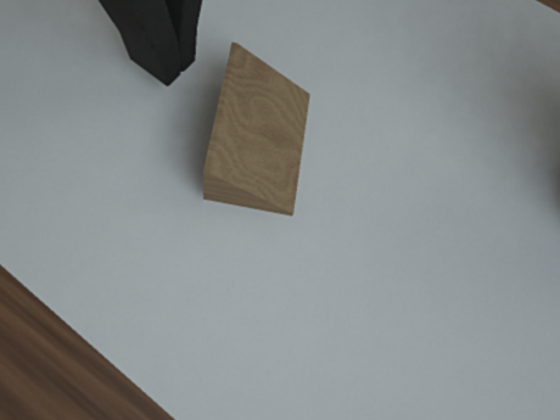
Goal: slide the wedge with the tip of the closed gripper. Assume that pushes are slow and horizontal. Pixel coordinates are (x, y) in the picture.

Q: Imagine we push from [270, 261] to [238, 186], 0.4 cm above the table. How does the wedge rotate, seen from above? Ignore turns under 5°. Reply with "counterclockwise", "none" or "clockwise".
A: clockwise
